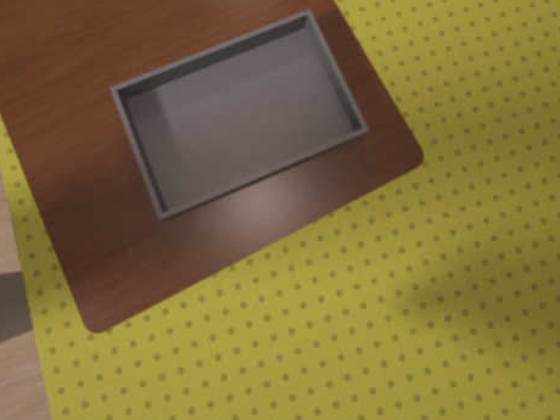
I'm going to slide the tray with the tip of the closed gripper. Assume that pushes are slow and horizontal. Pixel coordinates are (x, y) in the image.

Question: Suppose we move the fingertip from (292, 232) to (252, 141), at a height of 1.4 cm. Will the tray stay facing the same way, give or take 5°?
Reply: Yes
